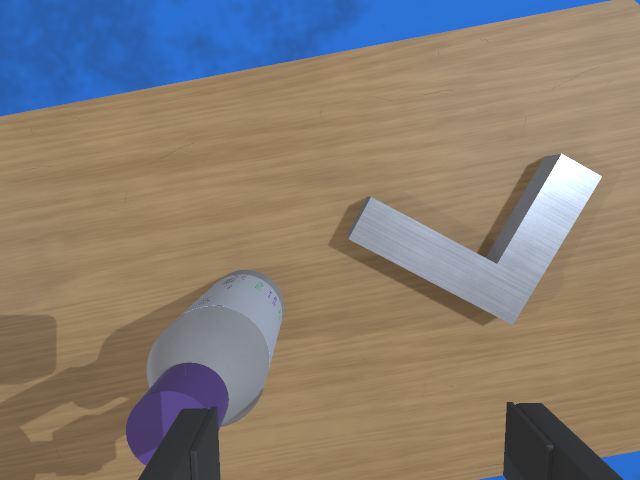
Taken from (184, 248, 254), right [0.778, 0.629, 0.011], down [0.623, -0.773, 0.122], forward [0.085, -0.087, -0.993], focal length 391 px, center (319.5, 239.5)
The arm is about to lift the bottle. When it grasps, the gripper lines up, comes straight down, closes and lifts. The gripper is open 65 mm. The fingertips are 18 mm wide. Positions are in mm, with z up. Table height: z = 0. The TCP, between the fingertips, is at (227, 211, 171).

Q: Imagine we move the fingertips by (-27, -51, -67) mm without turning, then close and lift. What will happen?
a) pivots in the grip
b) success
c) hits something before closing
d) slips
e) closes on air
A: b
